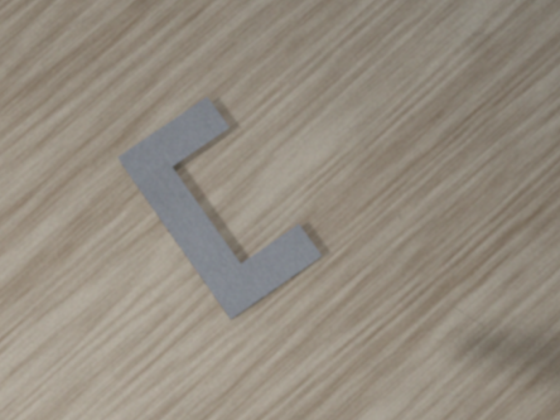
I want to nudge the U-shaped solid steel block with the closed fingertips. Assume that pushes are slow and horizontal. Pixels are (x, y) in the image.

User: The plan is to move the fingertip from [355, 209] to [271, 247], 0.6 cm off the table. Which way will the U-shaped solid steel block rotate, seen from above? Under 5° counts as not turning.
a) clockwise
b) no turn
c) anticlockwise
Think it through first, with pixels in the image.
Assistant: In the image, it goes mostly left.
The center of mass is at [209, 215].
The push's line passes below the center of mass.
Pushing left, below the center of mass, turns it clockwise.
Answer: a
